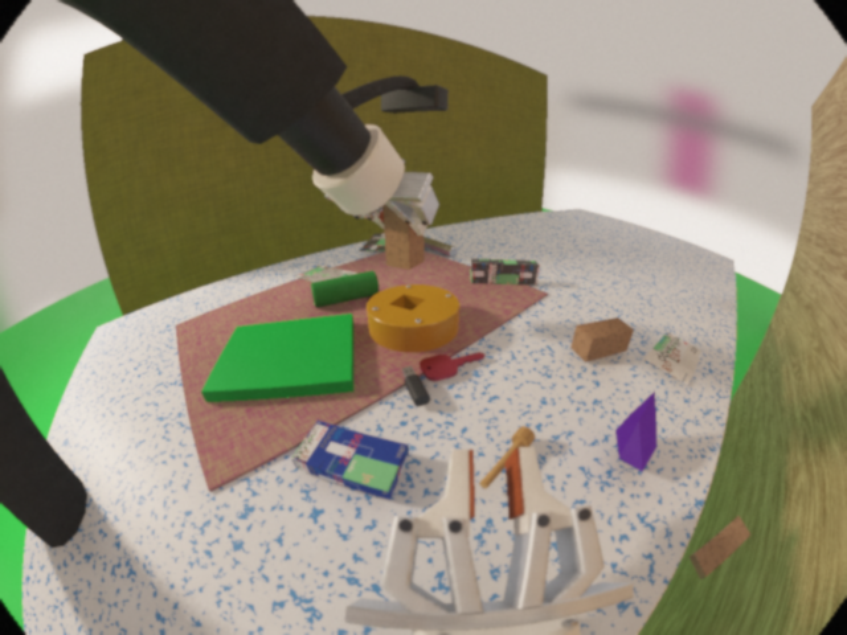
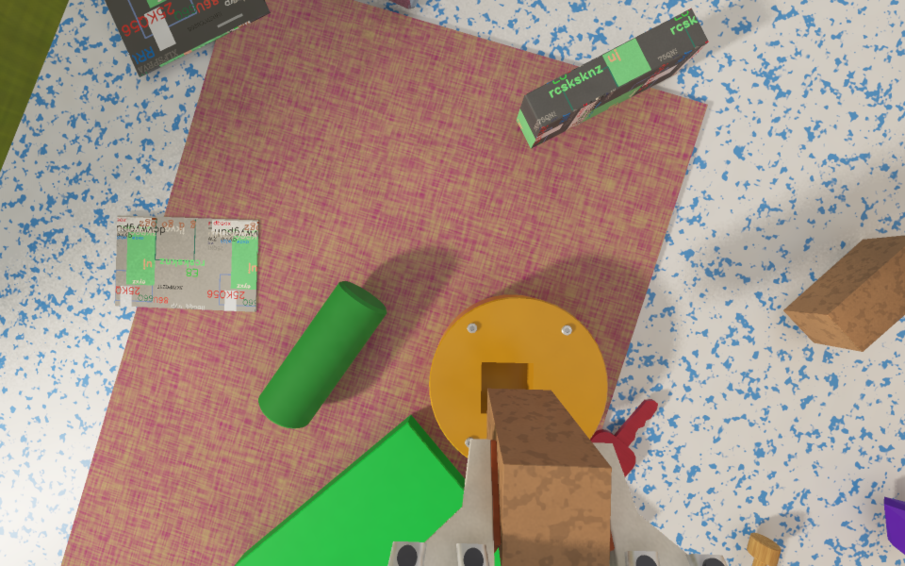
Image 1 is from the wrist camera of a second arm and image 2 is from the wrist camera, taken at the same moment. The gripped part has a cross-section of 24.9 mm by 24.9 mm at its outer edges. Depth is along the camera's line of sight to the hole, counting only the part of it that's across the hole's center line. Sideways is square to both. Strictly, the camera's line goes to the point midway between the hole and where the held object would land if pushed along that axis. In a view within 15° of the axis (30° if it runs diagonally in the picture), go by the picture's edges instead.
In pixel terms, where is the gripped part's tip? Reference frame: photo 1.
[405, 263]
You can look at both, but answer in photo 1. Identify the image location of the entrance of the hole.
[407, 301]
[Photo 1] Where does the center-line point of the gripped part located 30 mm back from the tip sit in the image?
[404, 232]
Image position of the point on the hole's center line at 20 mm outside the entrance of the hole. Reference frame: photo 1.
[406, 283]
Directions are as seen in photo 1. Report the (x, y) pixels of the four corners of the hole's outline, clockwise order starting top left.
[388, 304], [403, 294], [425, 299], [411, 310]
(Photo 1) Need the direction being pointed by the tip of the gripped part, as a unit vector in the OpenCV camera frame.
[0.01, 0.87, 0.50]
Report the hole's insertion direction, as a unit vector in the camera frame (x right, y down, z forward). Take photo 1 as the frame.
[0.02, 0.87, 0.50]
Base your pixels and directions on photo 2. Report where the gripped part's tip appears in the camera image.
[518, 420]
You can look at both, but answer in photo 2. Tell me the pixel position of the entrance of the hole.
[507, 388]
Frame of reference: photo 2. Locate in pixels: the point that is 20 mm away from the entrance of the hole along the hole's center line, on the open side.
[512, 402]
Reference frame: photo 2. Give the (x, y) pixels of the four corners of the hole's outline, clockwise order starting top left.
[481, 362], [533, 363], [532, 415], [480, 413]
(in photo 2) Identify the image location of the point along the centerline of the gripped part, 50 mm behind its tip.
[547, 496]
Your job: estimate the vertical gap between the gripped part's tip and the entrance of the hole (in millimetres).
39.5 mm
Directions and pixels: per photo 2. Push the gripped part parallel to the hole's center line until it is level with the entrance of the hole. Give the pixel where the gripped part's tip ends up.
[506, 389]
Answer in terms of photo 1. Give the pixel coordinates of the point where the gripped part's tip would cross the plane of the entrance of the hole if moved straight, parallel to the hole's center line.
[407, 302]
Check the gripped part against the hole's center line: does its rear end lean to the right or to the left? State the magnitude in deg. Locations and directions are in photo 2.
Right, 0.1°
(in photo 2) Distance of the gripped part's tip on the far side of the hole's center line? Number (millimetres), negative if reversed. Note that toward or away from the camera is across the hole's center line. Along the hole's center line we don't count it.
0.5
